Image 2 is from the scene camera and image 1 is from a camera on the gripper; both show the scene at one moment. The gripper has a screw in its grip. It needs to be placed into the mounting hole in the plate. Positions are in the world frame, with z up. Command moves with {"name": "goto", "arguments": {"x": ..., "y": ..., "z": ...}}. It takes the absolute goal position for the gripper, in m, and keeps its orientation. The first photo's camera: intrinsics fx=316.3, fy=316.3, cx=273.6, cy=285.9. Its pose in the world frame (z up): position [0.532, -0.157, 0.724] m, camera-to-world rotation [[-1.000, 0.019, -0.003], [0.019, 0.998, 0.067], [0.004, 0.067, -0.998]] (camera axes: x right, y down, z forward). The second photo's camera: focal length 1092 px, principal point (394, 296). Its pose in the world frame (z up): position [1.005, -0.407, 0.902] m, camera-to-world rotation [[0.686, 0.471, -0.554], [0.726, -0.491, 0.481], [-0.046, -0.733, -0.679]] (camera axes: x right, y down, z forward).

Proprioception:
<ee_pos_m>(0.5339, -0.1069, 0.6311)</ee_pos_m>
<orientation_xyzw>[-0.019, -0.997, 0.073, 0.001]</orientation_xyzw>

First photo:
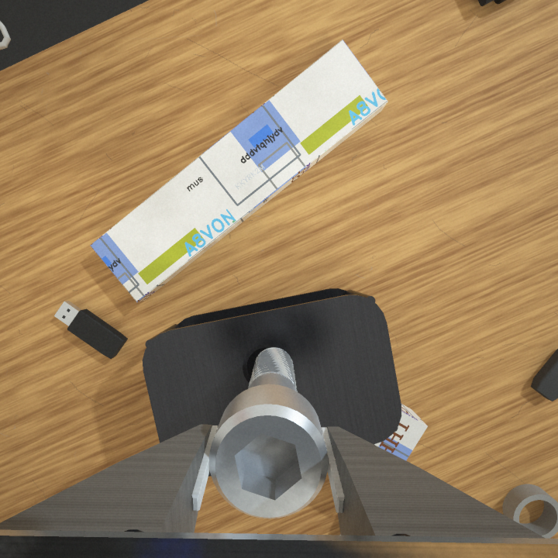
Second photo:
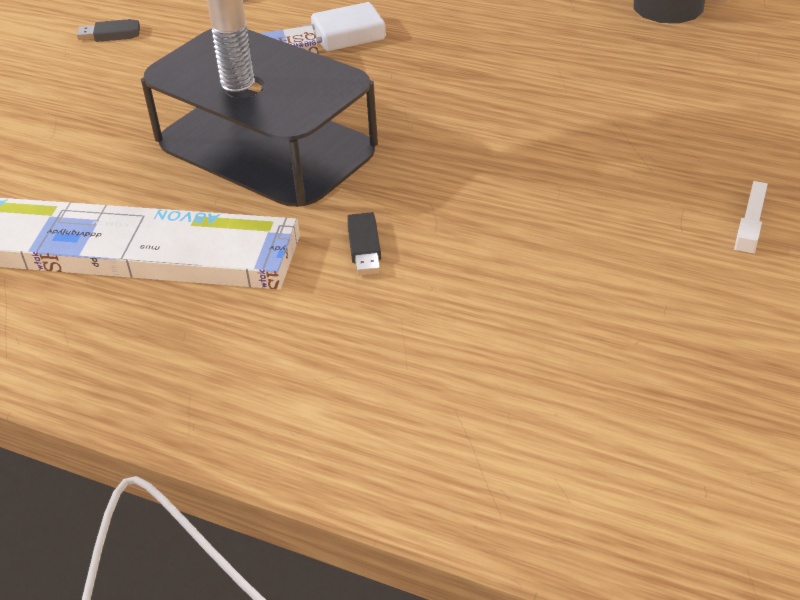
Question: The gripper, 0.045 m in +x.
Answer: {"name": "goto", "arguments": {"x": 0.5789, "y": -0.1069, "z": 0.6311}}
